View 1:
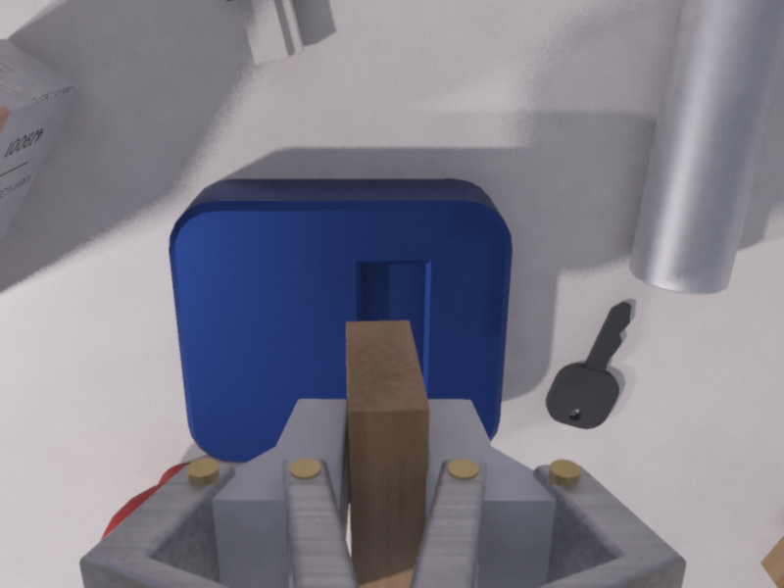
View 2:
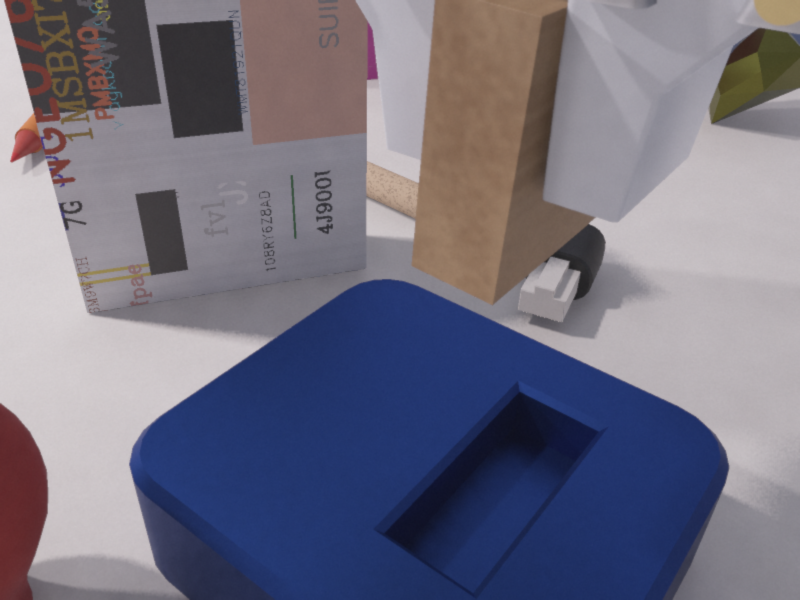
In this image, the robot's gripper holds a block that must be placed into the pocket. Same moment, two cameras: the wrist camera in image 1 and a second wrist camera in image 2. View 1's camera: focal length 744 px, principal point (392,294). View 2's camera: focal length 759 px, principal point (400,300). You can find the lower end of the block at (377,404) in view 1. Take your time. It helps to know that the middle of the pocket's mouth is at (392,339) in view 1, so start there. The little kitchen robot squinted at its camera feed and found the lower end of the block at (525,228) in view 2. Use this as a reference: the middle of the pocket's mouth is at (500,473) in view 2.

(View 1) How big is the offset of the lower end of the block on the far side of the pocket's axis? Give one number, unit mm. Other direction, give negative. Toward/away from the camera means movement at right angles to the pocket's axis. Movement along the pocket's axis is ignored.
-6
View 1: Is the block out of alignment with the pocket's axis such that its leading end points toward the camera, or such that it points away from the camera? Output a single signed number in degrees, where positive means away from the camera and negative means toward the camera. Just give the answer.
0
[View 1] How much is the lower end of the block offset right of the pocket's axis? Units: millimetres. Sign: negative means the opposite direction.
-4
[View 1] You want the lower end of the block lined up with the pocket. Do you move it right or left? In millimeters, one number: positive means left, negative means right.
-4
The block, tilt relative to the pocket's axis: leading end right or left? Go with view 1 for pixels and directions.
left
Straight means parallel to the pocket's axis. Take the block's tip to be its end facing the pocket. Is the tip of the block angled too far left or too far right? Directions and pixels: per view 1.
Too far left
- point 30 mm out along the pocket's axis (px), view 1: (398,399)
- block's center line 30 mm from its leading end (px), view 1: (387,497)
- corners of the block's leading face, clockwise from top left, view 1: (345,321), (409,320), (406,479), (348,481)
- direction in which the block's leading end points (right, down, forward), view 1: [-0.07, -0.37, 0.93]
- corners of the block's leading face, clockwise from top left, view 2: (411,266), (550,170), (620,196), (492,305)
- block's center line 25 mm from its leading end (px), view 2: (559,47)
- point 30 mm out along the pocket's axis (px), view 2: (523,328)
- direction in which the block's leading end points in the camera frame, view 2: [-0.06, 0.80, 0.60]
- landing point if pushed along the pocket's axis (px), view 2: (493,439)
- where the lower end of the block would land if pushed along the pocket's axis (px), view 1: (374,319)
